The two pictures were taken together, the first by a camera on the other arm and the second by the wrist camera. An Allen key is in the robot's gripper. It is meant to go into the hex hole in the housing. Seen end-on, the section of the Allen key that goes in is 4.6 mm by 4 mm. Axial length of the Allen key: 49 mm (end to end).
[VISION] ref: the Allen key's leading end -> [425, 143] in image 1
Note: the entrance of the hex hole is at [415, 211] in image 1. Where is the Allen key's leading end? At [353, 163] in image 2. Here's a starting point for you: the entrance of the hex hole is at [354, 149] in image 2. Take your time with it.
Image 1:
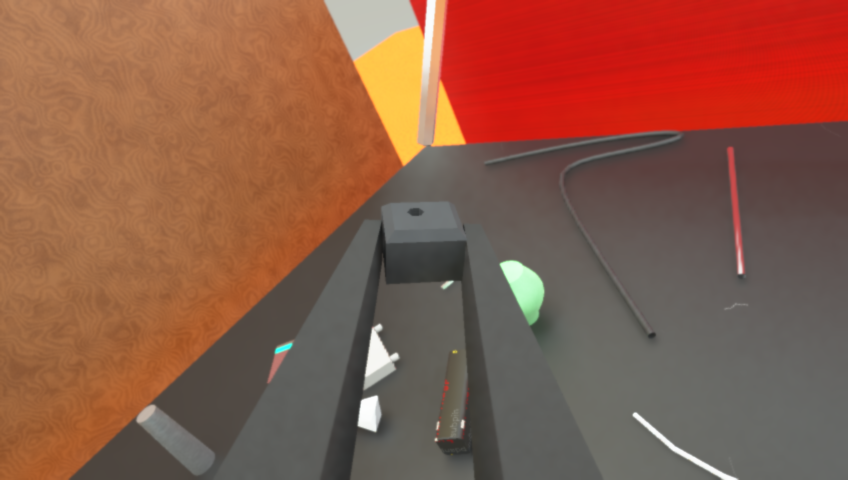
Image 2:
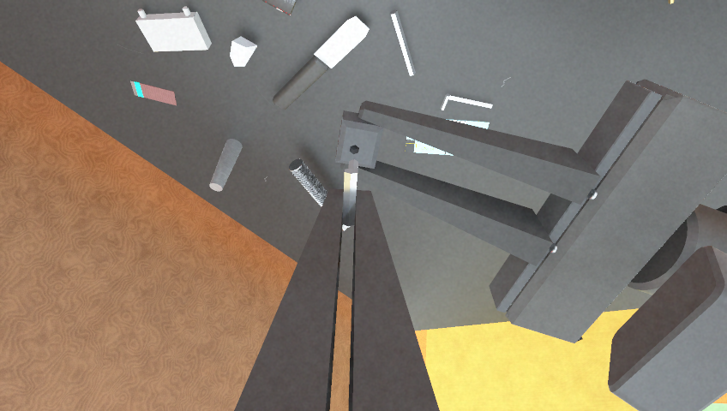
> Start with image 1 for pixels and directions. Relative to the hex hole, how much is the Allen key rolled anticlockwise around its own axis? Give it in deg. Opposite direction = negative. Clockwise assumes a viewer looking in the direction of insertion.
7
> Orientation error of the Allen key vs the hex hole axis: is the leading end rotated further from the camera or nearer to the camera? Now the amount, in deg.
nearer, 2 degrees
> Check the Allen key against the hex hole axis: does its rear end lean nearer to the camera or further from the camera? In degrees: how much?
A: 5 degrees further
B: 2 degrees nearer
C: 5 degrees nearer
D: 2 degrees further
D
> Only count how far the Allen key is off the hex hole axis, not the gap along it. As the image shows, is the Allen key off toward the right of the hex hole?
Yes
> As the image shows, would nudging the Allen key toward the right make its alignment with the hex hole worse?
Yes
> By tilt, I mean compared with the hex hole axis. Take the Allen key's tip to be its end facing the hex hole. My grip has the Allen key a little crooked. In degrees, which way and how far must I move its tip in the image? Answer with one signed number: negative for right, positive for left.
-2°
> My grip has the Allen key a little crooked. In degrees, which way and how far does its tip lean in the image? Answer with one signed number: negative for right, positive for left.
2°
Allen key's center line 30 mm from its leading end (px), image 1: [436, 16]
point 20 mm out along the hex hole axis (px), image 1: [418, 144]
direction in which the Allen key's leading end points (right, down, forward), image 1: [-0.08, 0.85, 0.52]
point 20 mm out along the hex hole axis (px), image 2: [353, 167]
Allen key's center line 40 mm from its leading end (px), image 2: [349, 207]
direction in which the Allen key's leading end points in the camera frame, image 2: [0.01, -0.46, 0.89]
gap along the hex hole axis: 20.1 mm
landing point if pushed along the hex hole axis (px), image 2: [354, 145]
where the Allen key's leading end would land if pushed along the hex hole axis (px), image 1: [422, 211]
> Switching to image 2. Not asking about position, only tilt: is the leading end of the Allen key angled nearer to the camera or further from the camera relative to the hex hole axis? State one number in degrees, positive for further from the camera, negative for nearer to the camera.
3
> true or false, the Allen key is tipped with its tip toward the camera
false
